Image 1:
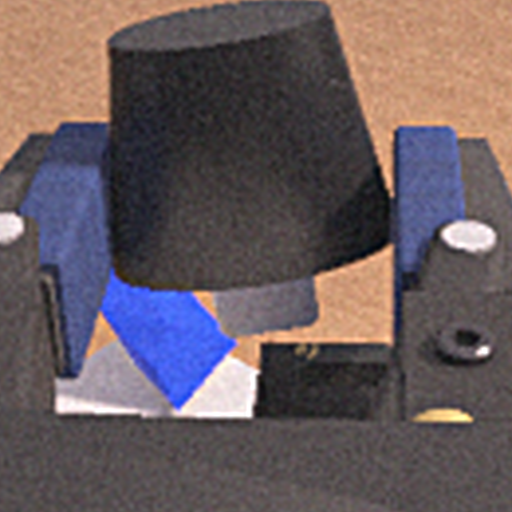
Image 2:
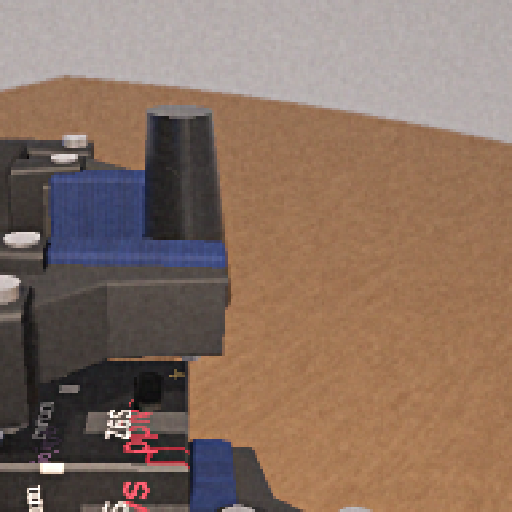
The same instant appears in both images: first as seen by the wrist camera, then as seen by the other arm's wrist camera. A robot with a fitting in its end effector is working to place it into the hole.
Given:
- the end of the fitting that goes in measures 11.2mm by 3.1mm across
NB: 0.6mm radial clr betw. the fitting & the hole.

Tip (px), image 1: [269, 324]
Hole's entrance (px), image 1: [355, 374]
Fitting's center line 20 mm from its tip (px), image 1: [242, 169]
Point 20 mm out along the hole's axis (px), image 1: [356, 214]
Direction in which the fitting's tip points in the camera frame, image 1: [0.10, 0.85, 0.51]
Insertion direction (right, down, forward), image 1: [0.00, 0.88, 0.48]
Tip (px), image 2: [187, 349]
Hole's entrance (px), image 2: [147, 391]
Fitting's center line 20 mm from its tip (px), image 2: [182, 221]
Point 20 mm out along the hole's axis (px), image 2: [145, 261]
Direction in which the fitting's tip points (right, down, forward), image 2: [0.03, 0.88, 0.47]
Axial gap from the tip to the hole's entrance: 2 mm
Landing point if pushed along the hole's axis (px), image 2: [187, 361]
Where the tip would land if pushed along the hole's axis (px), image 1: [270, 339]

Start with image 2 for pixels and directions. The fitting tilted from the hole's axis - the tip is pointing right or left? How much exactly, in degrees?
2 deg right

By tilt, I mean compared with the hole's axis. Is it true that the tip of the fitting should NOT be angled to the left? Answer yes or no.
no

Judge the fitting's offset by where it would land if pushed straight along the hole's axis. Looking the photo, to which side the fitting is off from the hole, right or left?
Right

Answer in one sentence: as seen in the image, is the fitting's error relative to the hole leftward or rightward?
Its error is rightward.

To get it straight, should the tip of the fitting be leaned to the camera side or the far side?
Lean it 6° to the far side.

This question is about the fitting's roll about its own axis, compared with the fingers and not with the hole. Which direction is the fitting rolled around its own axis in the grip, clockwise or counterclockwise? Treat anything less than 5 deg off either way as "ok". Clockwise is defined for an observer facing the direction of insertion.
Counterclockwise

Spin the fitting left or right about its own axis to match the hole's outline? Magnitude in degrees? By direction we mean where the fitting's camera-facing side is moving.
8 deg left

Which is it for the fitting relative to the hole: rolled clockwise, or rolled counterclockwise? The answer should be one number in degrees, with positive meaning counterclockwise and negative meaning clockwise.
8

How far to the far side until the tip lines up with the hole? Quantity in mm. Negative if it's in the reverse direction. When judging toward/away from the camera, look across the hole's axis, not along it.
-9

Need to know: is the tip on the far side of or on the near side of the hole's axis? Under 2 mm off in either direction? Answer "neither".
Far side
